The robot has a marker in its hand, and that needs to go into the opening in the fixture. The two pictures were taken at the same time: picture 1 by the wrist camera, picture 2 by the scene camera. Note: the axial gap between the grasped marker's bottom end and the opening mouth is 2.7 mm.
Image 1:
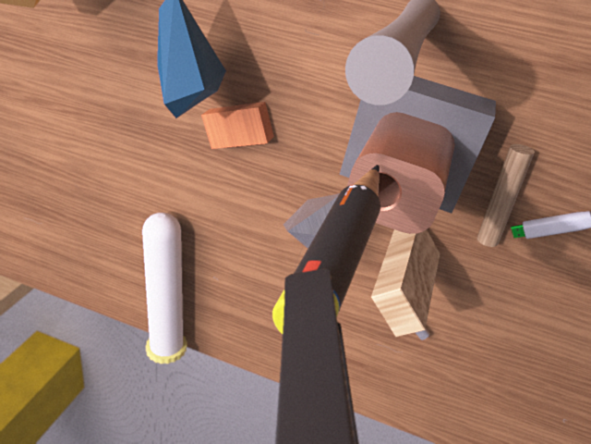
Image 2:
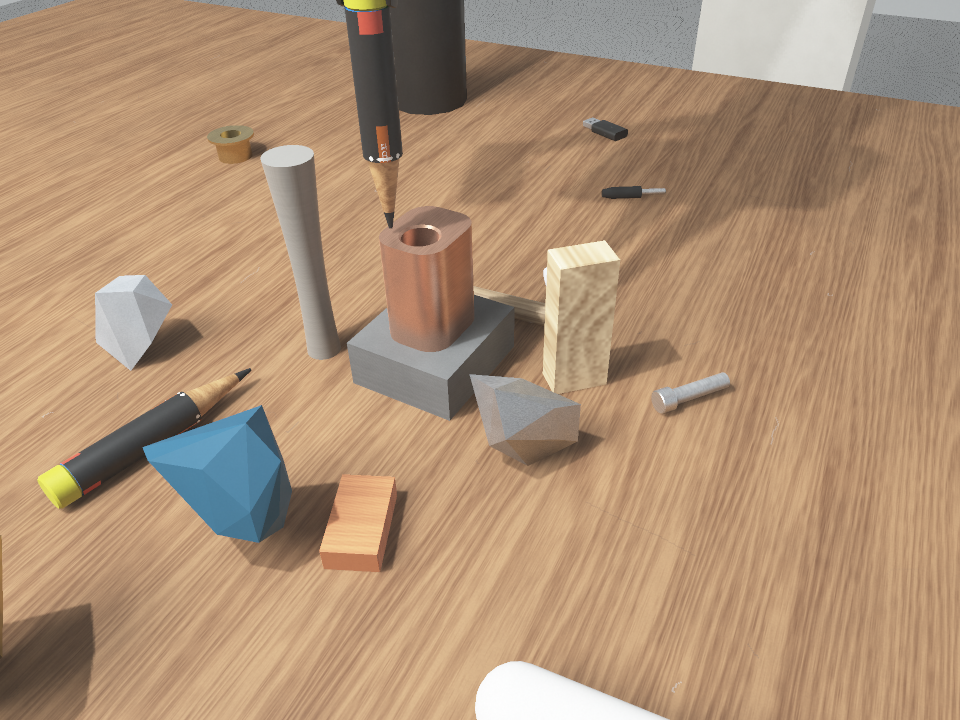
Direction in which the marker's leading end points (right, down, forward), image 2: [0.01, 0.78, 0.63]
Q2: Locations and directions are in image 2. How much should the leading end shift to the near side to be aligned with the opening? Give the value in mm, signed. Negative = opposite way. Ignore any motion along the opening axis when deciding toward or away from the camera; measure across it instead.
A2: +4.2
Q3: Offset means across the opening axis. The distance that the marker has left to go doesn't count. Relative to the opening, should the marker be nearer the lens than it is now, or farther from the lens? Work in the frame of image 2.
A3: Nearer
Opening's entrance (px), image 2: (420, 235)
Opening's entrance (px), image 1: (379, 191)
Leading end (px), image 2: (390, 227)
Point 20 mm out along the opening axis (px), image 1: (370, 212)
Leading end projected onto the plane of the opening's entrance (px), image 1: (378, 163)
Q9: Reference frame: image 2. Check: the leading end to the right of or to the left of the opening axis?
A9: Left
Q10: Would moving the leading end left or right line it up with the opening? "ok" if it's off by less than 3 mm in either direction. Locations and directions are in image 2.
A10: Right
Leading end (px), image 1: (377, 166)
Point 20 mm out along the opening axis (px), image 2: (416, 195)
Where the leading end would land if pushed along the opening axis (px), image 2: (391, 233)
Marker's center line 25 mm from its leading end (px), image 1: (364, 191)
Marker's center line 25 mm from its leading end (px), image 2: (385, 177)
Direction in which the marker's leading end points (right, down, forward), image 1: [0.33, -0.49, 0.81]
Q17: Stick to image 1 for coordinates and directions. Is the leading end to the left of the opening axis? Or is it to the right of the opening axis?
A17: Left
